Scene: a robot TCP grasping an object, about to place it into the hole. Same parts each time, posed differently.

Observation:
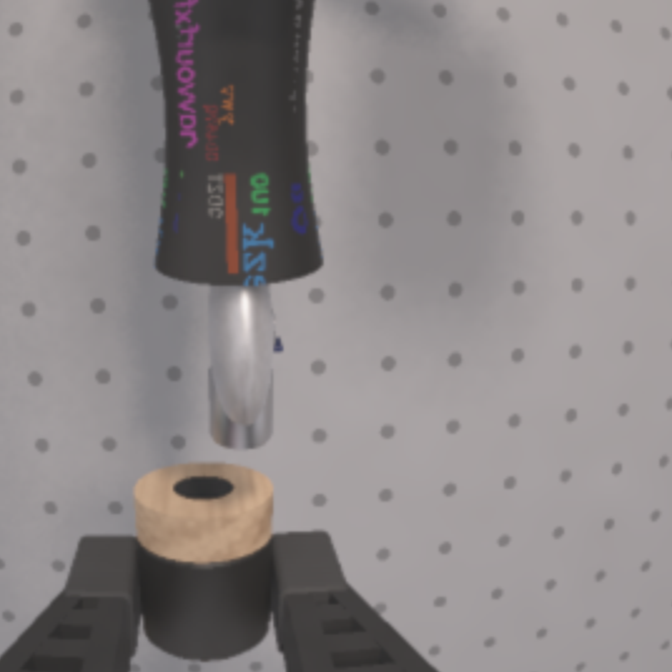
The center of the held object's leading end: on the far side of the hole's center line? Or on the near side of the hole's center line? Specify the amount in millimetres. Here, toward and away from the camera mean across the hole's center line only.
8.9 mm to the near side

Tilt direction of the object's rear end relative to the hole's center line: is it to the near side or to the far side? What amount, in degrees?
11° to the near side

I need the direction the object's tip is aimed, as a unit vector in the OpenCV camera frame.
[0.03, 0.94, 0.35]

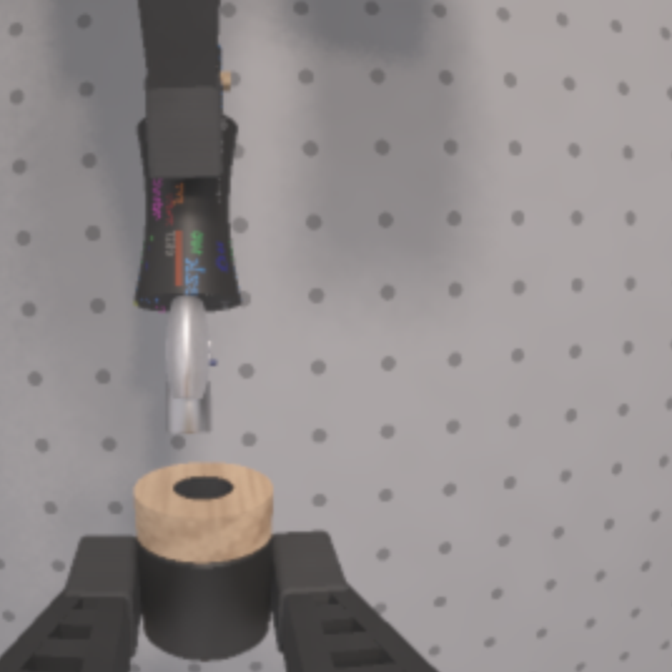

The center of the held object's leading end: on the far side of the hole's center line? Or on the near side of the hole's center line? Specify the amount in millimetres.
19.9 mm to the far side

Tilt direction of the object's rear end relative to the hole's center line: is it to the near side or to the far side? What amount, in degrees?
19° to the far side

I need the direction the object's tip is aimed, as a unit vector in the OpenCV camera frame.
[0.01, 0.99, -0.16]

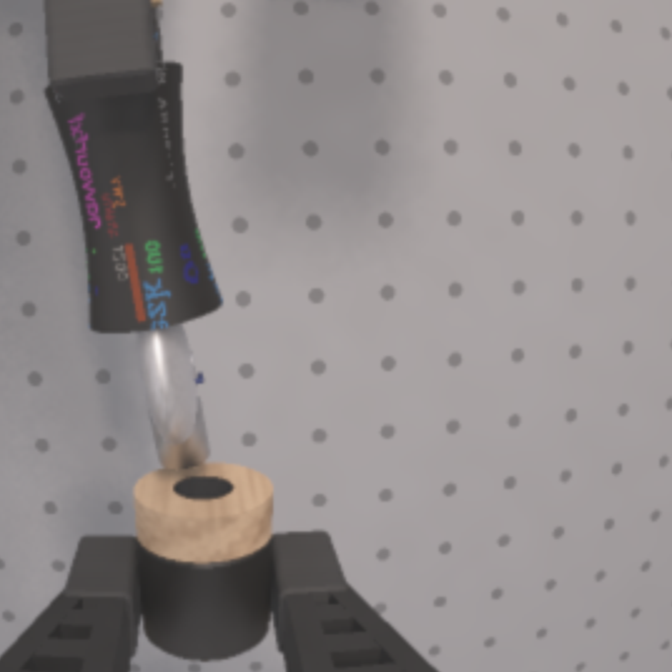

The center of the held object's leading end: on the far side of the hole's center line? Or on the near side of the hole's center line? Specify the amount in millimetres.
5.3 mm to the far side

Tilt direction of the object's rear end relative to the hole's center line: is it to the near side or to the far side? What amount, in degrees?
4° to the near side

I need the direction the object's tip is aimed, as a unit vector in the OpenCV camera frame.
[0.17, 0.96, 0.23]

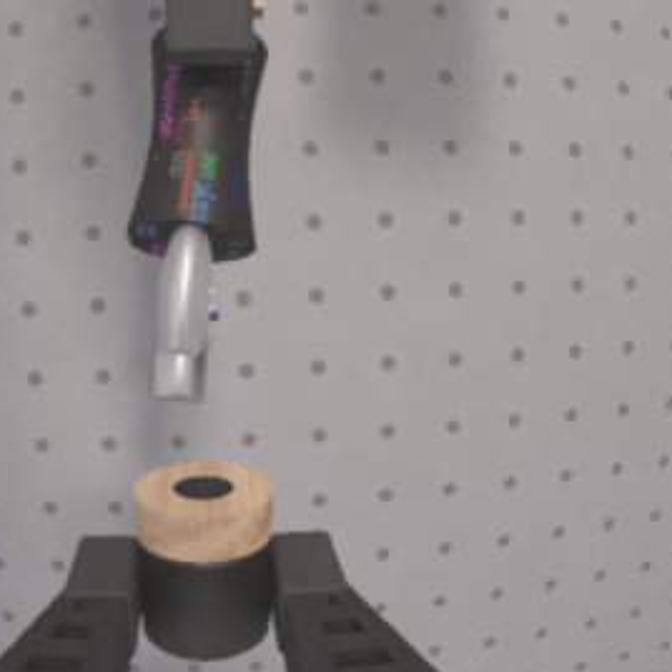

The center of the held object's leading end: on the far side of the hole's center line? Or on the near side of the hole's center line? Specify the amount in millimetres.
0.1 mm to the near side

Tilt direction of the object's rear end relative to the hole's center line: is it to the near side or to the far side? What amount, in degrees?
21° to the far side

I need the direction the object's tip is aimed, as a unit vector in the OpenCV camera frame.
[-0.08, 0.98, -0.20]

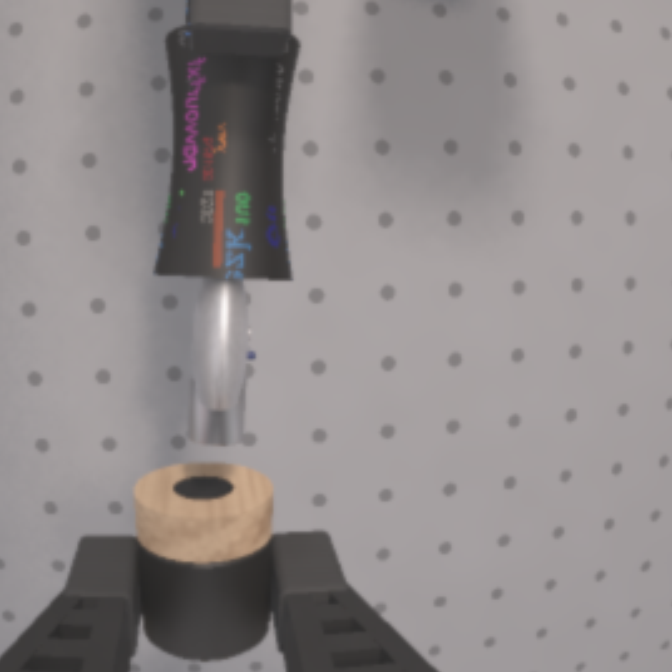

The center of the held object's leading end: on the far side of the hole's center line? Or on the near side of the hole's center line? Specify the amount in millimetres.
0.1 mm to the near side

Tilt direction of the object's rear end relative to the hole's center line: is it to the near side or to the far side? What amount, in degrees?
6° to the far side

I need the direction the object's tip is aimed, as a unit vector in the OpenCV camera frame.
[-0.04, 1.00, 0.07]

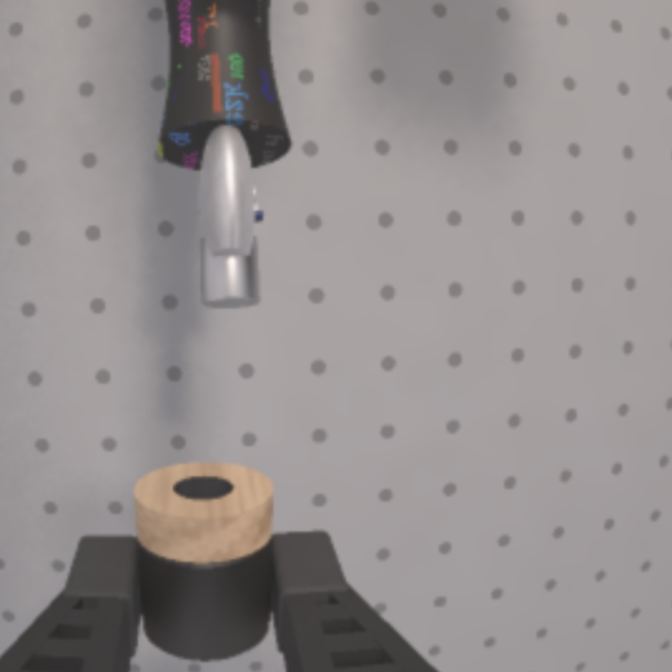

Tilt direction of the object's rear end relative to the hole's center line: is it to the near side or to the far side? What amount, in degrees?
18° to the far side

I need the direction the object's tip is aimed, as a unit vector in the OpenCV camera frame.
[0.03, 0.99, -0.15]

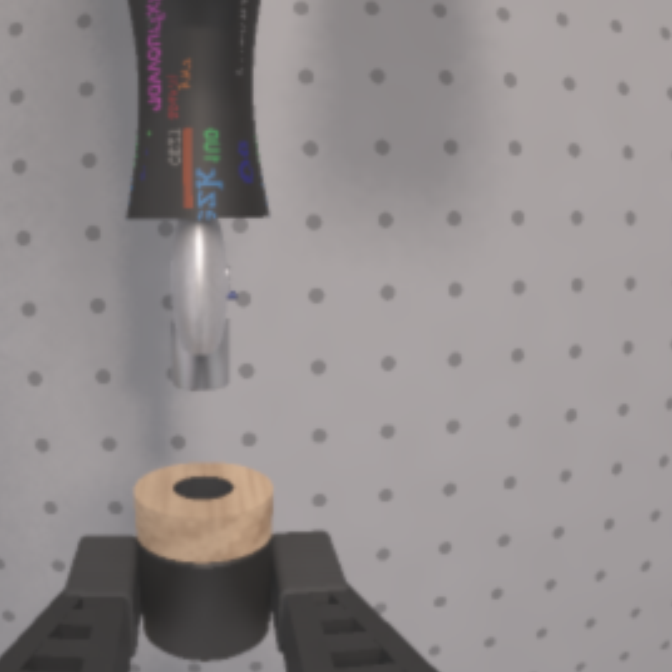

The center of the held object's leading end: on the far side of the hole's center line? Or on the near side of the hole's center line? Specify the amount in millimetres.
0.0 mm

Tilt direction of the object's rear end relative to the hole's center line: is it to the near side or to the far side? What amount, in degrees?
0°

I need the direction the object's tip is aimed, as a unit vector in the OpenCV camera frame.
[0.02, 0.99, 0.17]

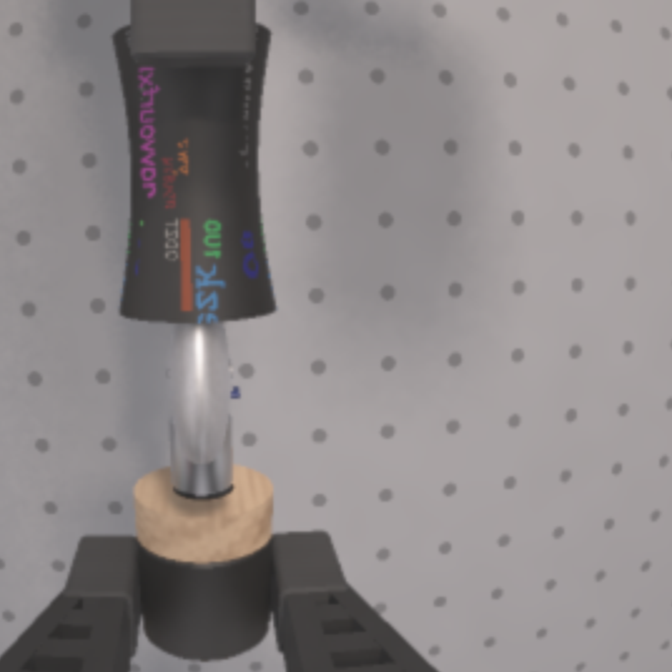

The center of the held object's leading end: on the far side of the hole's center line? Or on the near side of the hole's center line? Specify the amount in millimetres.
8.7 mm to the near side

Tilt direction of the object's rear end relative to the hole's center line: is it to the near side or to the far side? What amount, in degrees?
0°

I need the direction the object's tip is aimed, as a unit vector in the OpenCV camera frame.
[0.02, 0.99, 0.16]
